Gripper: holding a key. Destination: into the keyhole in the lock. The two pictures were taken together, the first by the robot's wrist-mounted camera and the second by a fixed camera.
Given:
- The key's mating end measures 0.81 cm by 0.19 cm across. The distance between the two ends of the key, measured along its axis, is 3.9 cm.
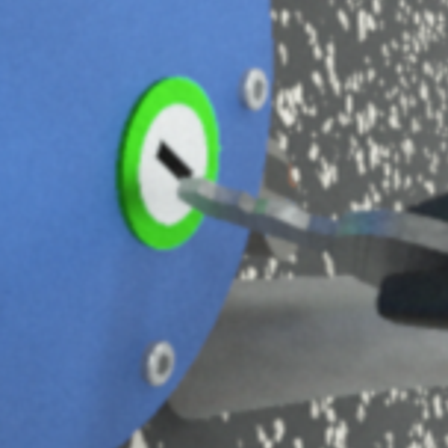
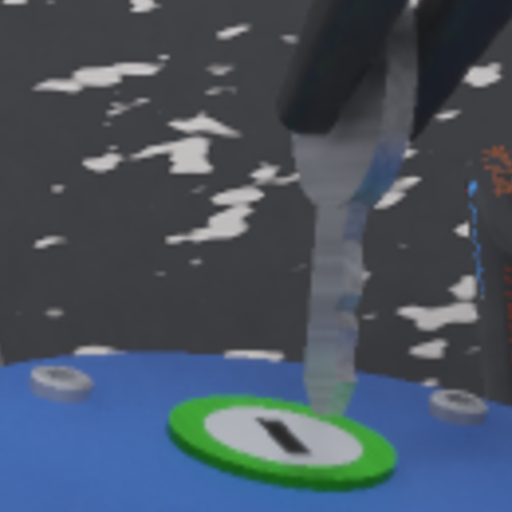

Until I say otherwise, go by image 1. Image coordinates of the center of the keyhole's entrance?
x=174, y=164
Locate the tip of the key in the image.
x=179, y=188
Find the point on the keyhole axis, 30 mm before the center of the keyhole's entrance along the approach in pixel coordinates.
x=419, y=194
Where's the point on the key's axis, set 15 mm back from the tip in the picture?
x=303, y=227
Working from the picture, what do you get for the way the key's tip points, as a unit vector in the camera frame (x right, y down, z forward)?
[-0.91, -0.31, 0.27]
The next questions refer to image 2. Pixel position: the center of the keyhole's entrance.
x=283, y=436
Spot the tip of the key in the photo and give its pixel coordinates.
x=328, y=415
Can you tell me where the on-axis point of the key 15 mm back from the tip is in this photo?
x=341, y=247
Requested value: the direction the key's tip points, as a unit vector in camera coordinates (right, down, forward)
[-0.08, 1.00, 0.03]
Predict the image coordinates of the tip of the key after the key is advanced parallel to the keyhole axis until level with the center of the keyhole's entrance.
x=322, y=443
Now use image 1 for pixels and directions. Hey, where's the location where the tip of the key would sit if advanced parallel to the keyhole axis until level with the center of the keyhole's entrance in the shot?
x=161, y=186
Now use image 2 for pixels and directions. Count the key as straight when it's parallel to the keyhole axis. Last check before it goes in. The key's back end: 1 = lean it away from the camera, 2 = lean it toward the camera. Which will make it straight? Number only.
2
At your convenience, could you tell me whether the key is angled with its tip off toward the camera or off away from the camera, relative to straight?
Toward
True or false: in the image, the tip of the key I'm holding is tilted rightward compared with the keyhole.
True
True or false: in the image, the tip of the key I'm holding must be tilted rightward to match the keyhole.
False
